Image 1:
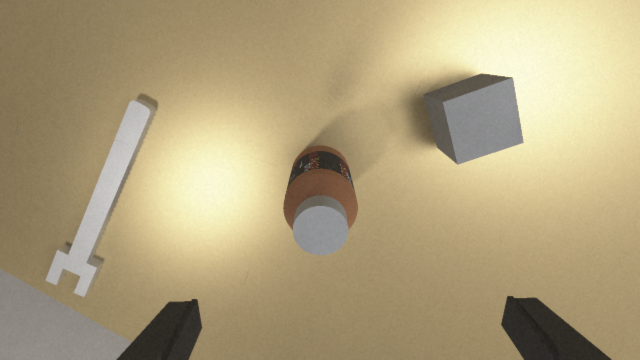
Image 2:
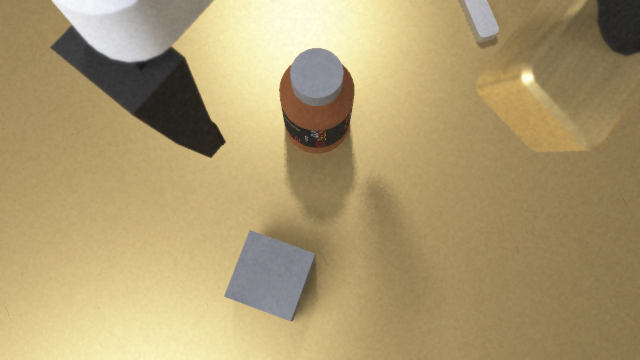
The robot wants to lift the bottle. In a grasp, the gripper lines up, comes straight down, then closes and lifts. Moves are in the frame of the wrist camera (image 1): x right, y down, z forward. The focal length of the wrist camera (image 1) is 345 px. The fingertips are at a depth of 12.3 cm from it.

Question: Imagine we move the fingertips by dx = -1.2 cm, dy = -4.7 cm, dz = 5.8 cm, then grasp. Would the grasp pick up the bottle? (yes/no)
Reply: no

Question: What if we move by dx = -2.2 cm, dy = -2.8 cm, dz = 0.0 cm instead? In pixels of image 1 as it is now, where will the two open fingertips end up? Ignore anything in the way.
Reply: [138, 234] and [441, 231]

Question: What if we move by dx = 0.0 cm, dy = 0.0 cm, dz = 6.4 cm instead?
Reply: [241, 267] and [440, 265]
